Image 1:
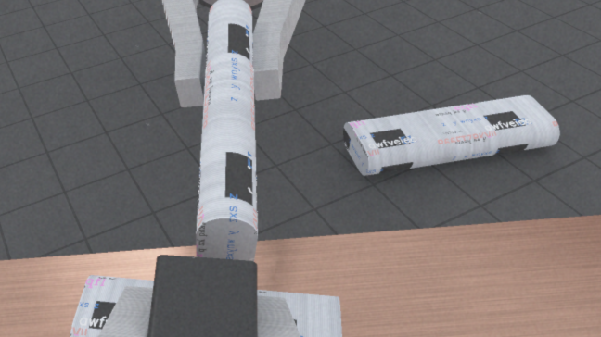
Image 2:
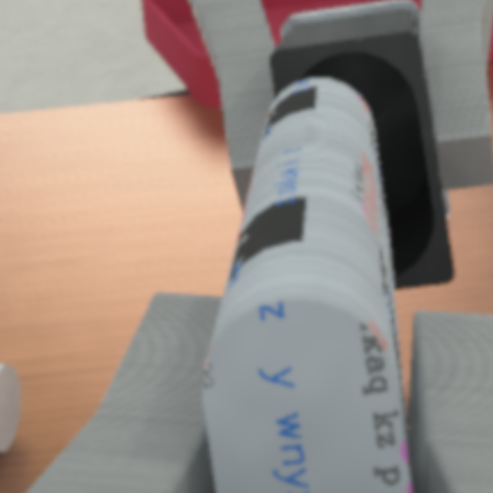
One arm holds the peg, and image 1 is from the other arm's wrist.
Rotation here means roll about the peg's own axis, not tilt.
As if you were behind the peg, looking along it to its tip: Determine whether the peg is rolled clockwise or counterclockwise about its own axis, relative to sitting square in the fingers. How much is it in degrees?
Counterclockwise, 11 degrees
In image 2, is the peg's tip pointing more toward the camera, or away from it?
Away
